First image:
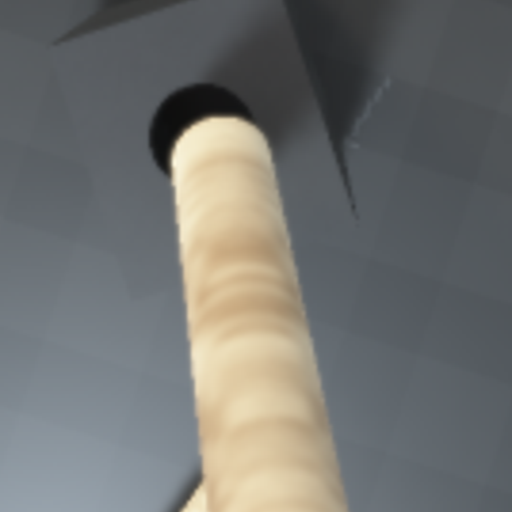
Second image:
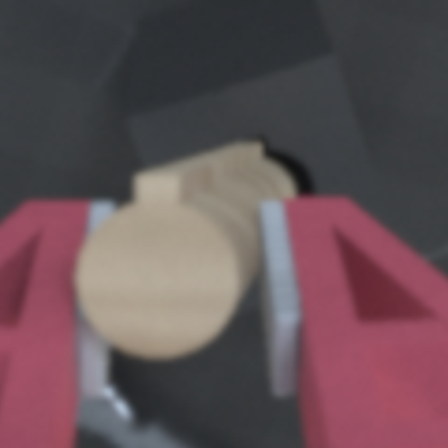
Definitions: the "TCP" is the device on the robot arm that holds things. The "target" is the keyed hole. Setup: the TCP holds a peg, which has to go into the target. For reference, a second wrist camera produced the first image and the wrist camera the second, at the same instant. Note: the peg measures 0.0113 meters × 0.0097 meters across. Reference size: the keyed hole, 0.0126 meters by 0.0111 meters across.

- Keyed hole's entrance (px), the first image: (202, 137)
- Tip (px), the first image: (221, 160)
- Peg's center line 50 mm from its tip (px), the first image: (276, 504)
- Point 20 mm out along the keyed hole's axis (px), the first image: (191, 172)
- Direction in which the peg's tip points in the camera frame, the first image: [-0.10, -0.31, 0.95]
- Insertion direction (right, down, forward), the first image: [0.01, 0.01, 1.00]
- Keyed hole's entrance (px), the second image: (267, 193)
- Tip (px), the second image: (250, 200)
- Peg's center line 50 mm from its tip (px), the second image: (206, 237)
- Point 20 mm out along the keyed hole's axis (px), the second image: (277, 265)
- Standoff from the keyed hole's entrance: 5.4 mm
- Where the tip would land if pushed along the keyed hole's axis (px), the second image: (248, 182)
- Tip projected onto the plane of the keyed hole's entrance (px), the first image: (223, 151)
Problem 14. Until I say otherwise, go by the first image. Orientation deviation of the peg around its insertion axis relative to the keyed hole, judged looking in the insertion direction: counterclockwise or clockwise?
clockwise
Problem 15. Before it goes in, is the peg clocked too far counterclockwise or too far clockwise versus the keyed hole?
clockwise
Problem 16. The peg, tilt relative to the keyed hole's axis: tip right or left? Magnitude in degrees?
Left, 7°
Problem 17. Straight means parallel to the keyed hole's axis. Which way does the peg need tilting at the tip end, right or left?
Right
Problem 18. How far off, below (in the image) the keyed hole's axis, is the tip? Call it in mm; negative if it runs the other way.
1.5
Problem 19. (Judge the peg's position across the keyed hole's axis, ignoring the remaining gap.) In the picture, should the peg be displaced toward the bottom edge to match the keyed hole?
No
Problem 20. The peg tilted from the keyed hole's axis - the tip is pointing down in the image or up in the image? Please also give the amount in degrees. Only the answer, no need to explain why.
Up, 19°
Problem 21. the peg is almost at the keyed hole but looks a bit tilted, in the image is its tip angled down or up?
its tip is angled up.
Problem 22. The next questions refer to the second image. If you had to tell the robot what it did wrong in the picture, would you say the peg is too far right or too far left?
I'd say it's too far left.
